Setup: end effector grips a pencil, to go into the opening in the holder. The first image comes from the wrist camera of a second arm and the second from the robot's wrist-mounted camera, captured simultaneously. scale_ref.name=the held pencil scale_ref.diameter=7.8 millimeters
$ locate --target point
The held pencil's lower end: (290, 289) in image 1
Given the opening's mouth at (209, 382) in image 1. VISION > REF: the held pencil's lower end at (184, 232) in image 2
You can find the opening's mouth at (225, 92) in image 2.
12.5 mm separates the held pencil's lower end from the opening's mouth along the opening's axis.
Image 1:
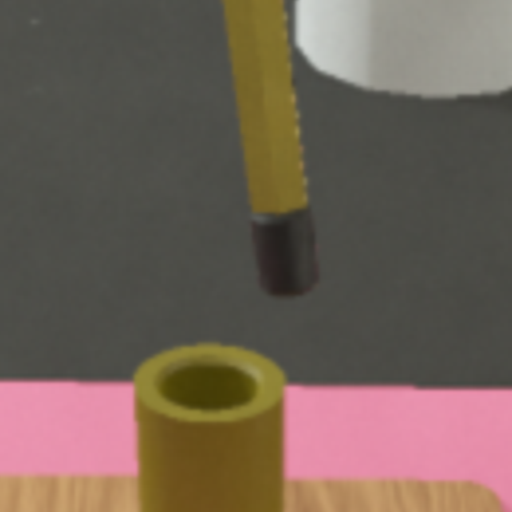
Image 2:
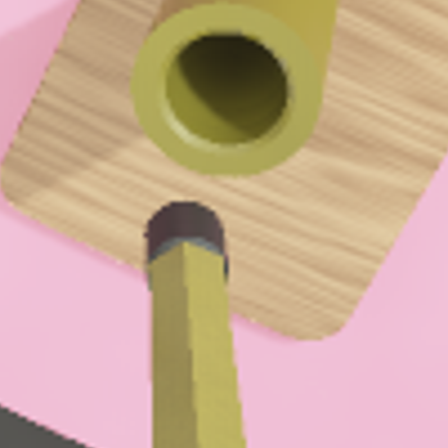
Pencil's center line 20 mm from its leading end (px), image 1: (269, 129)
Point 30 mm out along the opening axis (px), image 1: (205, 160)
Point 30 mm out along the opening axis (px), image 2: (183, 222)
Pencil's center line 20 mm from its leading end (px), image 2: (190, 321)
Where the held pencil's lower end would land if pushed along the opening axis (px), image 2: (201, 179)
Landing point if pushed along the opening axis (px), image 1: (289, 376)

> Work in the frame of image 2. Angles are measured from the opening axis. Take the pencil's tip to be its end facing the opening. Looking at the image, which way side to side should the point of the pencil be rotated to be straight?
Right

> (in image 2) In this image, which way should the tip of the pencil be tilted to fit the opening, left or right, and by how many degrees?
Right, 8.5 degrees

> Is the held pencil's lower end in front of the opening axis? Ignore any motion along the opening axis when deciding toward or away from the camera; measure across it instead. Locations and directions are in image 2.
No

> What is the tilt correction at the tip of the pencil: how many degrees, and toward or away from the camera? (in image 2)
6.6° toward the camera
